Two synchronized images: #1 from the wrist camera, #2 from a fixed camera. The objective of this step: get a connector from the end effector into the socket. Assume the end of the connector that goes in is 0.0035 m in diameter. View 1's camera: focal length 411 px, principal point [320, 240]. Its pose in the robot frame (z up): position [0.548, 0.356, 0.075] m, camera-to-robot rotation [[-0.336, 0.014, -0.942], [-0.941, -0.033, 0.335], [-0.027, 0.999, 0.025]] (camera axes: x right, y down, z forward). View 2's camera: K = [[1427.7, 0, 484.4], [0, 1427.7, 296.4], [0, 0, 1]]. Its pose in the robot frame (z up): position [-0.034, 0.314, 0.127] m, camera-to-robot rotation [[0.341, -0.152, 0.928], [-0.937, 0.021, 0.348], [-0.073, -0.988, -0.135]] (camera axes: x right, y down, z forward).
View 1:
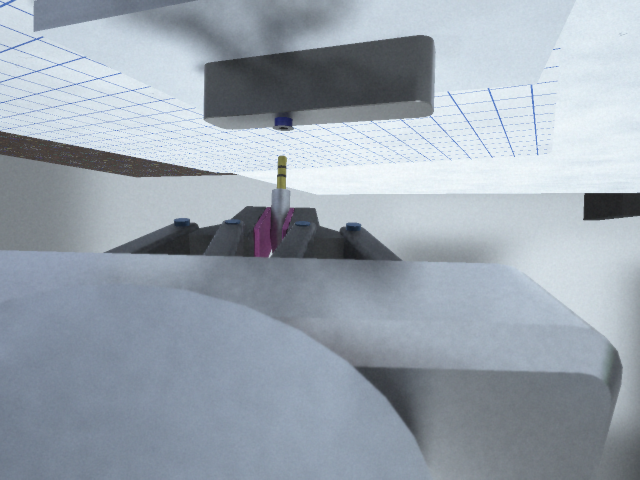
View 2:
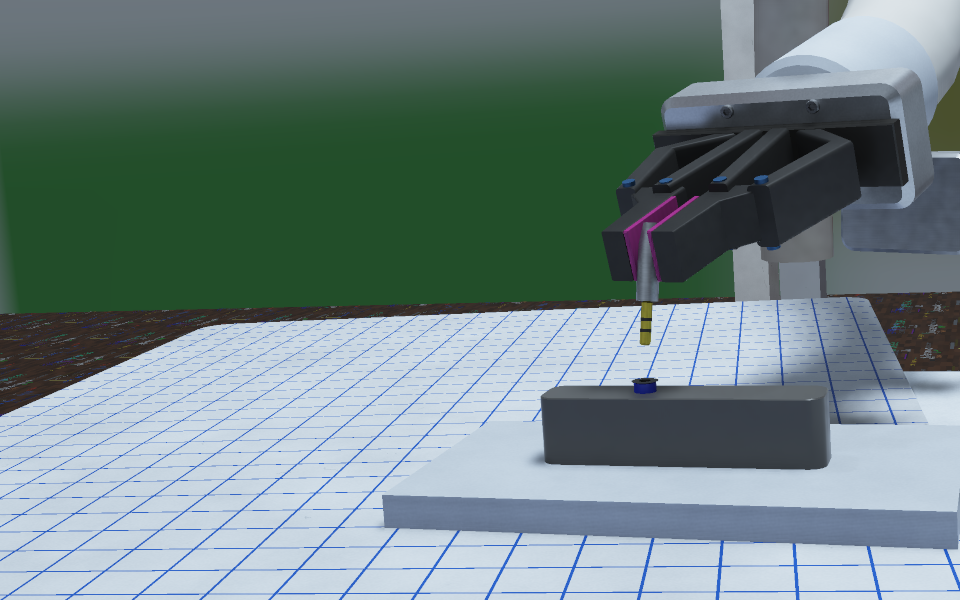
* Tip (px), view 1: [282, 156]
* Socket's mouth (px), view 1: [283, 128]
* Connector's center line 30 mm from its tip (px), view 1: [279, 232]
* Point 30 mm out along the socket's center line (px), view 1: [281, 204]
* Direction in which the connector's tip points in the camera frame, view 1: [0.02, -0.99, 0.16]
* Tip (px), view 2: [645, 345]
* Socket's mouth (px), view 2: [644, 380]
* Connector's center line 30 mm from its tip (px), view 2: [649, 250]
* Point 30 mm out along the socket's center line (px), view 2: [639, 287]
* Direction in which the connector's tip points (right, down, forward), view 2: [-0.05, 1.00, 0.00]
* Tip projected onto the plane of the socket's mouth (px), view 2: [647, 380]
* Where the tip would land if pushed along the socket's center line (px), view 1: [283, 127]

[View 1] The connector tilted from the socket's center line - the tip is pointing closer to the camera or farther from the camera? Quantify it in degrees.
Farther, 10°

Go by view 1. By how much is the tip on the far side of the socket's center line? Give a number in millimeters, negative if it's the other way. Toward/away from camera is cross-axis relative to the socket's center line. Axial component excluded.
-1.3

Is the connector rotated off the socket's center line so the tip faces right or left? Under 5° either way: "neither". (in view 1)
neither
